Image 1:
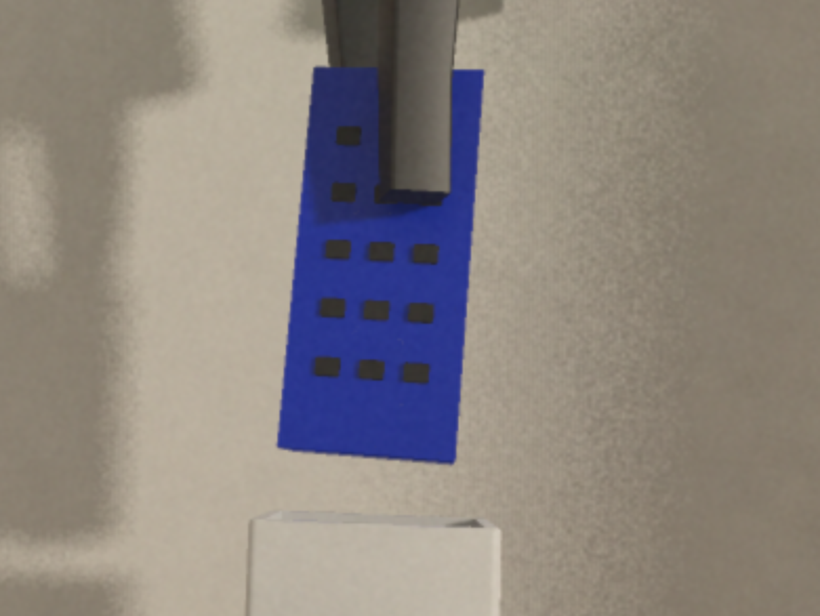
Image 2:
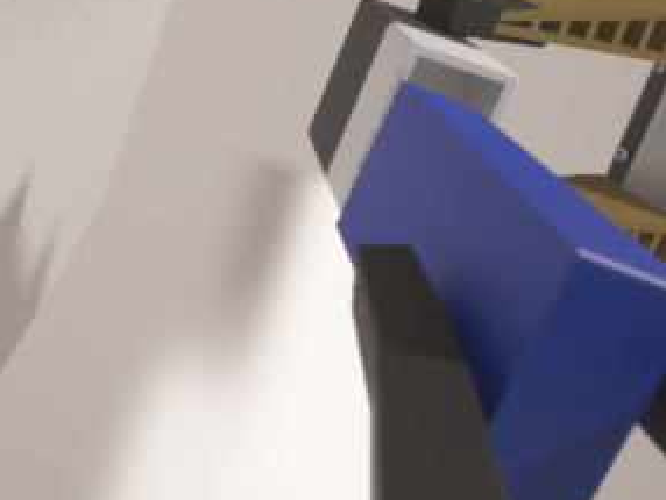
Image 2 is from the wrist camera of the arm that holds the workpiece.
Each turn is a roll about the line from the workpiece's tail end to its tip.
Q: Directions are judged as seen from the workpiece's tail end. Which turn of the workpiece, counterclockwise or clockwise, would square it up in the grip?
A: counterclockwise
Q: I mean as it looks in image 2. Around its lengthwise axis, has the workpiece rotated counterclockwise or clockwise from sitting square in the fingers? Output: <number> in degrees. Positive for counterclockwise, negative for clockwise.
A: -21
